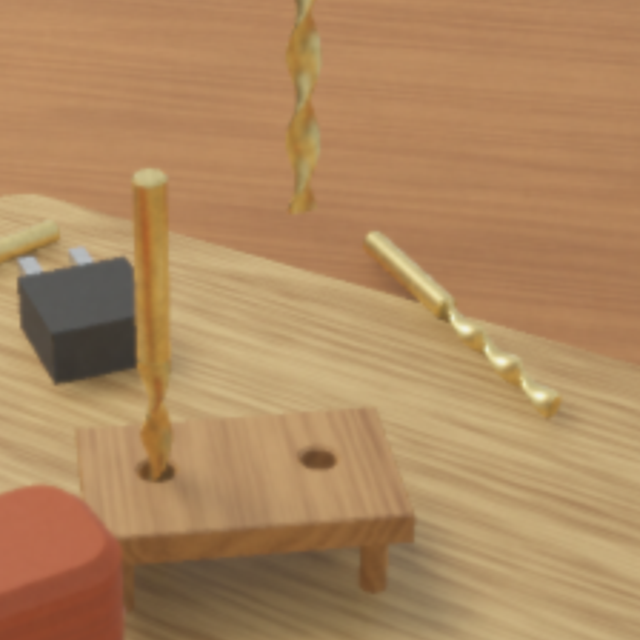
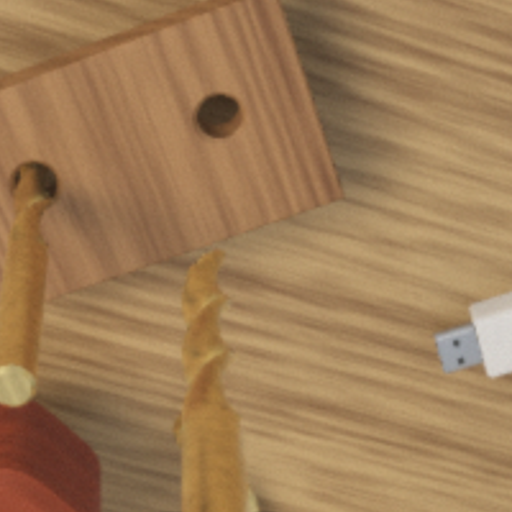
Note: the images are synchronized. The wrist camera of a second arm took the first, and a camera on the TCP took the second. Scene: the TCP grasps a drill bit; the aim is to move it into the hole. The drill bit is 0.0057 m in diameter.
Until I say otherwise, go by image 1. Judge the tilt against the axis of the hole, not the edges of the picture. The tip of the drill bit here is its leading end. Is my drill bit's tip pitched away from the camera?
No.

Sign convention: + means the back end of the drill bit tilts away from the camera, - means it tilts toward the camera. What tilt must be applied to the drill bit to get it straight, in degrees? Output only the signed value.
-6

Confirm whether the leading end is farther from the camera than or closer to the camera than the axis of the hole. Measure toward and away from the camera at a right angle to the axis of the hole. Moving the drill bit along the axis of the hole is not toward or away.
Farther
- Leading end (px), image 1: (302, 209)
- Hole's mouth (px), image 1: (318, 457)
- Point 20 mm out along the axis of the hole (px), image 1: (321, 362)
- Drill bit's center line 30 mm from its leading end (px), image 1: (303, 32)
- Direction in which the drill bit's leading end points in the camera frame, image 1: [0.02, 0.90, 0.43]
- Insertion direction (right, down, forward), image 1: [0.02, 0.86, 0.52]
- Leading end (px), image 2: (205, 266)
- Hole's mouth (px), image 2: (219, 118)
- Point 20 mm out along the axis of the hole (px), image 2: (227, 174)
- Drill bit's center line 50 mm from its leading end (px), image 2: (214, 471)
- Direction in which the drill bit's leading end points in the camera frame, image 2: [0.00, -0.49, 0.87]
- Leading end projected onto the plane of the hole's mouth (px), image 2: (190, 113)
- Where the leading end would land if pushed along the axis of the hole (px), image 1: (296, 451)
